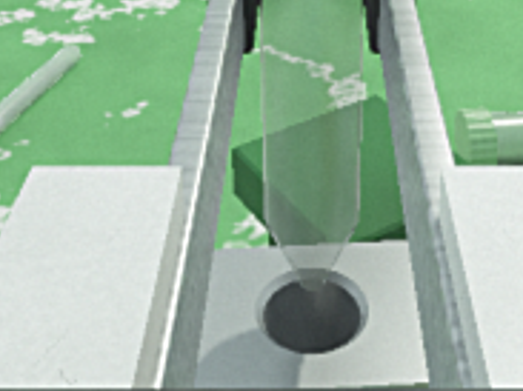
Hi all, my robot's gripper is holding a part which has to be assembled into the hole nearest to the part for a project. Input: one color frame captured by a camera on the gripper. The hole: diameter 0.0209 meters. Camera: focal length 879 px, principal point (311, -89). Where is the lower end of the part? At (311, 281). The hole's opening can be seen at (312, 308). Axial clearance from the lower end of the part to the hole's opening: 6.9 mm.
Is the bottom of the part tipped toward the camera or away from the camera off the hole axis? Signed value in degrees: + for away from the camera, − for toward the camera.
-0.1

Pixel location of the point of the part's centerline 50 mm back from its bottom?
(311, 73)

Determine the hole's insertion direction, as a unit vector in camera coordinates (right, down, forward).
[0.00, 0.94, 0.34]

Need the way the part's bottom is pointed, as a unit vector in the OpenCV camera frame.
[0.00, 0.94, 0.34]

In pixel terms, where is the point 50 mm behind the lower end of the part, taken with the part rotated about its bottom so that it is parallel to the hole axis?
(312, 74)

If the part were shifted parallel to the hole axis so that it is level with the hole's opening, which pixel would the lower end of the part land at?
(311, 307)

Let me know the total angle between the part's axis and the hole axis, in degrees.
0.1°
